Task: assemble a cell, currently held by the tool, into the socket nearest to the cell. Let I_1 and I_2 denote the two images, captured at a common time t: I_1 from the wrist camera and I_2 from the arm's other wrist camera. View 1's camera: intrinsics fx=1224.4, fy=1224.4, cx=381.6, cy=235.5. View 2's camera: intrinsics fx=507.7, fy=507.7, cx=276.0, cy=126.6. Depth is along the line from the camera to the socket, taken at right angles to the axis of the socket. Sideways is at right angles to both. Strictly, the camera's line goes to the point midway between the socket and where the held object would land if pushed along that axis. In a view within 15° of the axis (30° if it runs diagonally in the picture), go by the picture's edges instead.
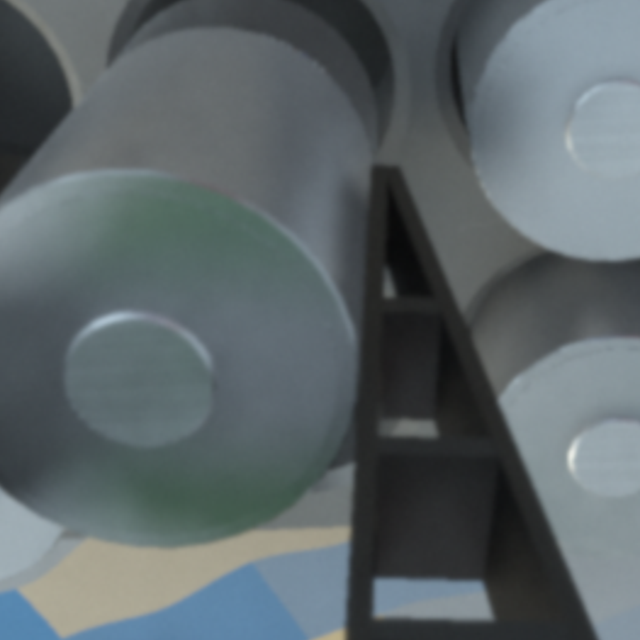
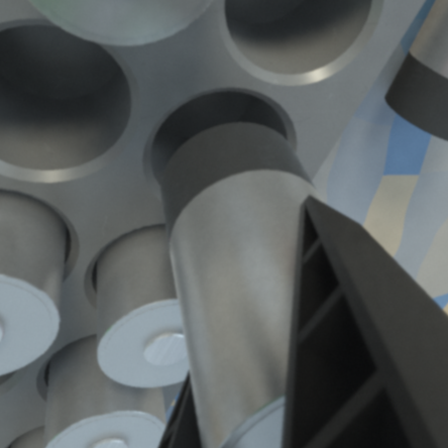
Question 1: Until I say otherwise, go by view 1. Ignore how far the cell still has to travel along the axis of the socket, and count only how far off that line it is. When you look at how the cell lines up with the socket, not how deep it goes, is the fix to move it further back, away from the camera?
No
